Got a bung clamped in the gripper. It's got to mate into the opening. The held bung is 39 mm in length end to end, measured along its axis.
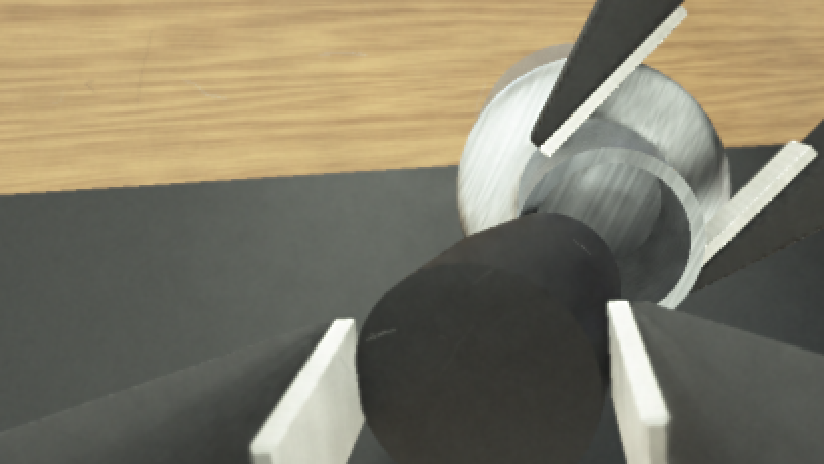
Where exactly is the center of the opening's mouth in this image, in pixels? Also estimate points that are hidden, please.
(611,243)

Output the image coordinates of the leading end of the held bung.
(548,283)

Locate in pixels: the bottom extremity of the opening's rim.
(610,319)

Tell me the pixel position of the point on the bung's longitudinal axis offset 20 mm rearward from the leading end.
(516,328)

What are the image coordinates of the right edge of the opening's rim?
(691,242)

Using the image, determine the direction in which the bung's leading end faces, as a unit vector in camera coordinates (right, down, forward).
[0.17, -0.30, 0.94]

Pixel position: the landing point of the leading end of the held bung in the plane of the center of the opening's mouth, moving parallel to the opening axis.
(545,248)

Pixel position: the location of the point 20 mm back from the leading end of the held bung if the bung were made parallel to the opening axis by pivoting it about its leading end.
(551,325)

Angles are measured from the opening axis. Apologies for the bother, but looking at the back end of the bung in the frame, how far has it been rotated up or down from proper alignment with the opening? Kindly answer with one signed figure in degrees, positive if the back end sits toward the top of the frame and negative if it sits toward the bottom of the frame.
-2°

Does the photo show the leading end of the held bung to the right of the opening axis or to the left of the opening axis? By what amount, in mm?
left, 11.4 mm

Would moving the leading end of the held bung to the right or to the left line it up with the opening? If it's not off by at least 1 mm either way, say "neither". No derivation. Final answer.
right
